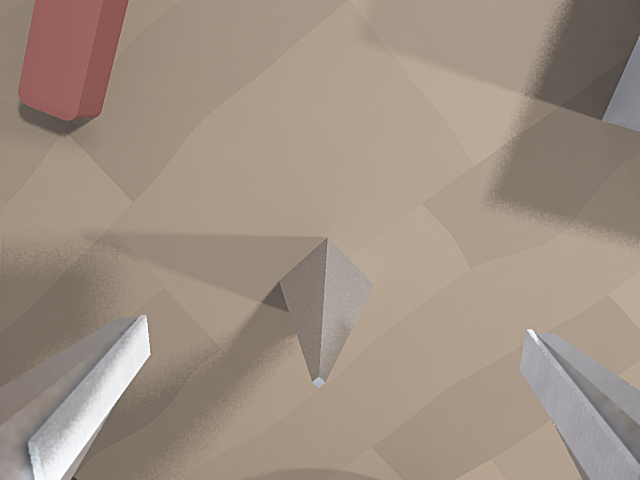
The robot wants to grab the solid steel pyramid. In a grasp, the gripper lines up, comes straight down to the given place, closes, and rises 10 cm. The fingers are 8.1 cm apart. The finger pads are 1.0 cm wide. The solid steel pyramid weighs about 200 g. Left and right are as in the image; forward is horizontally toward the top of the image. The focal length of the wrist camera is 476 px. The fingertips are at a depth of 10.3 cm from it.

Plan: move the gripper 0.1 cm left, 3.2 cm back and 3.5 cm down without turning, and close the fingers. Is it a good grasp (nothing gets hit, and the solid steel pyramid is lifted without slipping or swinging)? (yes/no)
yes

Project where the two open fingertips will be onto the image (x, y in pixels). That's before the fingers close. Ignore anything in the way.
(201, 372) and (464, 383)

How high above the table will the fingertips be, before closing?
7.1 cm

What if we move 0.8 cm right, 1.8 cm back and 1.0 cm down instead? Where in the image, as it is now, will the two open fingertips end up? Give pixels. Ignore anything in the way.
(204, 379) and (531, 393)

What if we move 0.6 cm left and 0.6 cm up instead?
(109, 348) and (503, 364)

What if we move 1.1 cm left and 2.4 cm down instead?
(142, 289) and (445, 300)

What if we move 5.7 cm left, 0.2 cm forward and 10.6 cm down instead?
(113, 209) and (299, 215)
